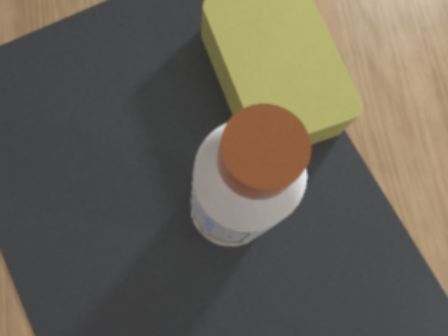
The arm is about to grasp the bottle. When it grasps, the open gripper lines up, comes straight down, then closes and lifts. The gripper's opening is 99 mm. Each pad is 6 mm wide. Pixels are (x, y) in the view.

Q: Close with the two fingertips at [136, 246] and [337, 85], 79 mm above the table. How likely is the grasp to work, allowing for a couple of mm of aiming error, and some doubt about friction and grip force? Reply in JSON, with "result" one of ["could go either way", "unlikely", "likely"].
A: {"result": "could go either way"}
